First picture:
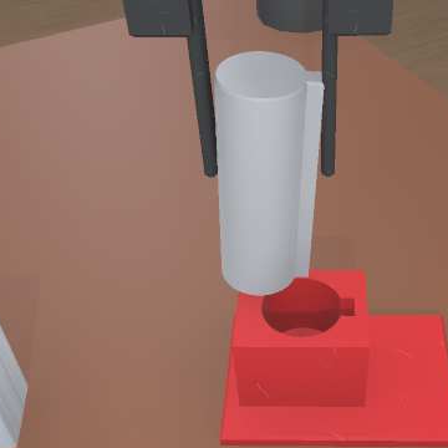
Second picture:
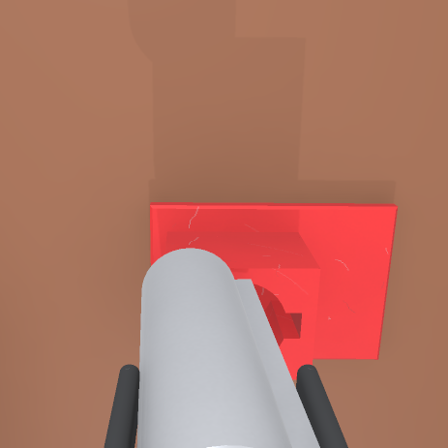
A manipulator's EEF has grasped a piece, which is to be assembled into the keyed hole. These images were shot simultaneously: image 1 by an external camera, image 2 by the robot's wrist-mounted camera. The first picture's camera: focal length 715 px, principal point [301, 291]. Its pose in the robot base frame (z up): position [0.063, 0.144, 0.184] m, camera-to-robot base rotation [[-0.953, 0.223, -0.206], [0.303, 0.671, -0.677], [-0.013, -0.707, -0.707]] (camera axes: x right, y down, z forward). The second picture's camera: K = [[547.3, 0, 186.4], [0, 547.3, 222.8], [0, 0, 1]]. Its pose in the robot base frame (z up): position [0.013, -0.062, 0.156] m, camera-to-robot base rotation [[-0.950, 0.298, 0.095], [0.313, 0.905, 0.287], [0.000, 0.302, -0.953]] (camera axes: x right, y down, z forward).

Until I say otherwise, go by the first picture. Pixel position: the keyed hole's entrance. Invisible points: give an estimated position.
[301, 306]
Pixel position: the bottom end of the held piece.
[259, 269]
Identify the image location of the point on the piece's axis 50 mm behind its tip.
[260, 128]
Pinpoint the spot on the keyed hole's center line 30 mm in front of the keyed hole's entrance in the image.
[300, 227]
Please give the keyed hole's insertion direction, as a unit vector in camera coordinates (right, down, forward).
[0.01, 0.71, 0.71]
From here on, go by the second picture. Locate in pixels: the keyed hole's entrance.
[239, 325]
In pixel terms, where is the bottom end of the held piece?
[188, 290]
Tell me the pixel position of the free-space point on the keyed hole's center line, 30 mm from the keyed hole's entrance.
[253, 397]
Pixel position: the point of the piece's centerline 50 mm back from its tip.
[210, 437]
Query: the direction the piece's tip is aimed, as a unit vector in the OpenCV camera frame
[-0.06, -0.33, 0.94]
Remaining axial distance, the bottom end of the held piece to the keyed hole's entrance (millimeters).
4 mm
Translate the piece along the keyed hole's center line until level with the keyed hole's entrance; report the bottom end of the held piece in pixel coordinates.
[188, 283]
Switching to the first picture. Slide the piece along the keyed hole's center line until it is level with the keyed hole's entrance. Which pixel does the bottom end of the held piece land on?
[259, 279]
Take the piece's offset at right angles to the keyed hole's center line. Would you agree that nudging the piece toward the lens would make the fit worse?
No
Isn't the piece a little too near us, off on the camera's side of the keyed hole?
No
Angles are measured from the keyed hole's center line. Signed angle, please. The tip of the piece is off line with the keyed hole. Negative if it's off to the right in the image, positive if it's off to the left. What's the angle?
4°
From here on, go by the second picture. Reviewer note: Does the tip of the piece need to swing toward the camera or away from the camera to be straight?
The tip needs to swing 2° away from the camera.
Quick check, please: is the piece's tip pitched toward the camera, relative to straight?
Yes
